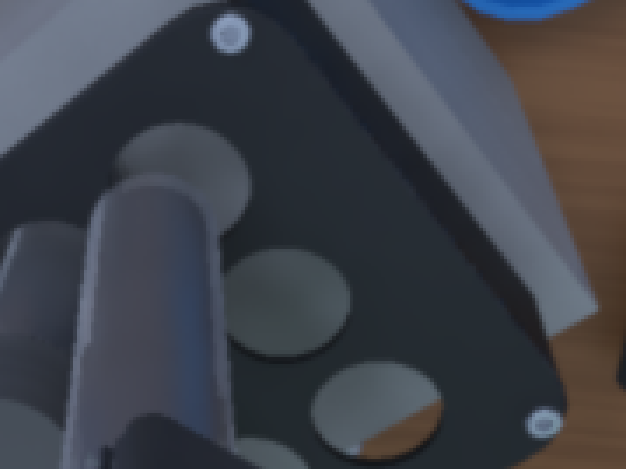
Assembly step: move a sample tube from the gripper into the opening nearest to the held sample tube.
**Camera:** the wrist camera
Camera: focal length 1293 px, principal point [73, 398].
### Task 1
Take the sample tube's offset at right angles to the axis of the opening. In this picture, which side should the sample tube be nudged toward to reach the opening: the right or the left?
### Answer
It should be nudged toward the right.

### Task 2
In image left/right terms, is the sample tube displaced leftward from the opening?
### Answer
Yes

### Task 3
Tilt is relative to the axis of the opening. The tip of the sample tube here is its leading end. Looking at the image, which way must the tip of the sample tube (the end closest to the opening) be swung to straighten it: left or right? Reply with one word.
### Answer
right

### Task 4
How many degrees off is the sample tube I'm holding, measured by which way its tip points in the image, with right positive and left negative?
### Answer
-4°

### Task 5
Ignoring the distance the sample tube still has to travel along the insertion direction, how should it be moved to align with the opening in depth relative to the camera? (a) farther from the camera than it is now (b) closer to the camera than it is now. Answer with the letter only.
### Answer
a

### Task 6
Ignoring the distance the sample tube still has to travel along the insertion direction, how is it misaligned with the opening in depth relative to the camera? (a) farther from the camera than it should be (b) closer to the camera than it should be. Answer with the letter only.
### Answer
b

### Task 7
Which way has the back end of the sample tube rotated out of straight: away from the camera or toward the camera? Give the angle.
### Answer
Toward the camera, 3°

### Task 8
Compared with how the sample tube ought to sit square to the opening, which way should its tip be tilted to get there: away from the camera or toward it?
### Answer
Toward it

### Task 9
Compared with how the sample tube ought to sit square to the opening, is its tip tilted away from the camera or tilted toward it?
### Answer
Away from the camera
